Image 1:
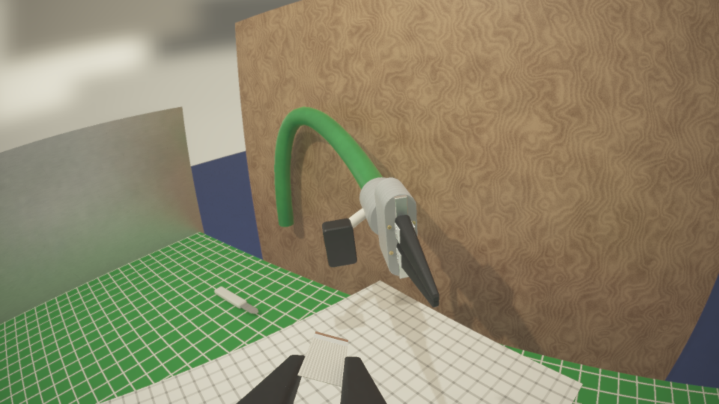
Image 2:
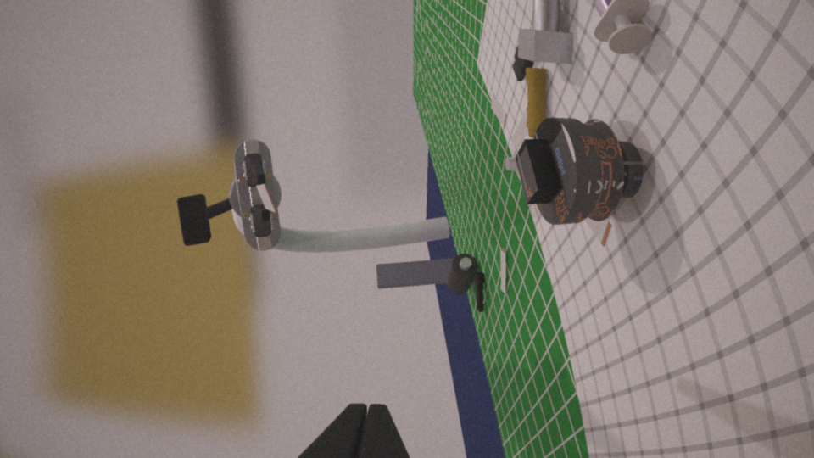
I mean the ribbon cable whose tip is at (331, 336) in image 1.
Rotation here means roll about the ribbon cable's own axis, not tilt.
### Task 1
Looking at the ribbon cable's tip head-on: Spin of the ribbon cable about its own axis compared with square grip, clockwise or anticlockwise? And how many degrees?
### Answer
Anticlockwise, 15 degrees
